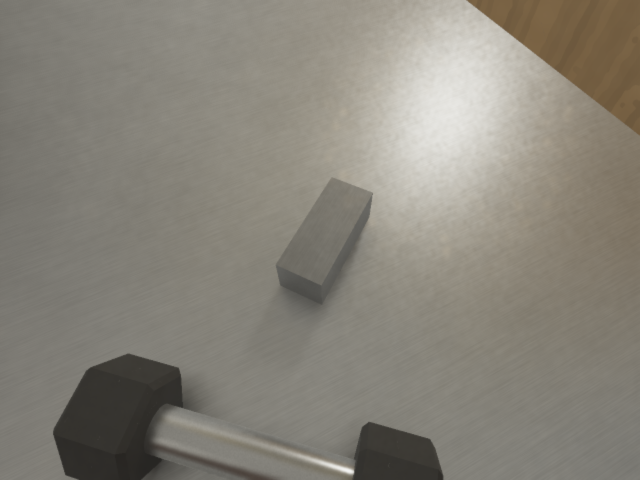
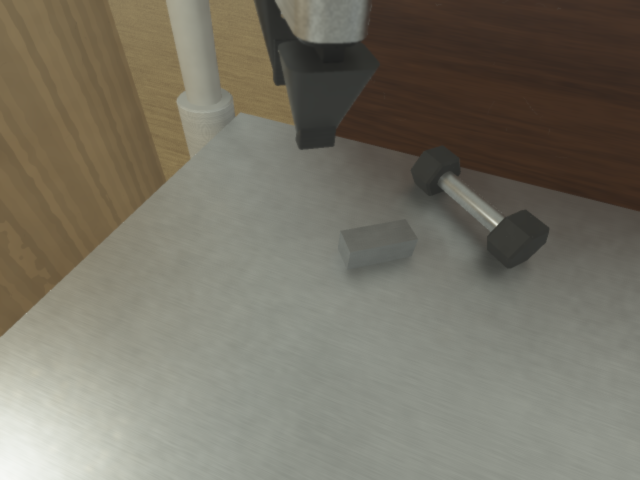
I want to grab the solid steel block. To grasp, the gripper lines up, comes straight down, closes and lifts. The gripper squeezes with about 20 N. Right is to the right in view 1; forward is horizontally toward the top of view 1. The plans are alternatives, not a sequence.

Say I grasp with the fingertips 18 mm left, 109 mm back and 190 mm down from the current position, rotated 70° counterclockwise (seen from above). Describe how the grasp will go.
A finger hits the solid steel block on the way in.

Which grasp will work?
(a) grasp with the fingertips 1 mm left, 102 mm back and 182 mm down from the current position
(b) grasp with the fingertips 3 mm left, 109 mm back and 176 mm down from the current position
(a)

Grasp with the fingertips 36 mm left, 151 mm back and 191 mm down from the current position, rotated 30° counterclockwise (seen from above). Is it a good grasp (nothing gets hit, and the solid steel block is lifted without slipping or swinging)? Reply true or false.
false

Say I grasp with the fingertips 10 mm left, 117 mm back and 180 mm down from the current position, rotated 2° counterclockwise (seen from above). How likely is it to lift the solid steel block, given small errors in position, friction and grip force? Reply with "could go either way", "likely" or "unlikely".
could go either way

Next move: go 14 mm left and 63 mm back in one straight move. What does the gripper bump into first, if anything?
Nothing

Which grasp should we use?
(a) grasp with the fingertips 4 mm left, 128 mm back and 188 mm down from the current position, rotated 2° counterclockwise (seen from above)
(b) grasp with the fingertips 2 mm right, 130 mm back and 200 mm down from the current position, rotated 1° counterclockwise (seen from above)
(a)

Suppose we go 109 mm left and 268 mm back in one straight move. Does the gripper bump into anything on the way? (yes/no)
no
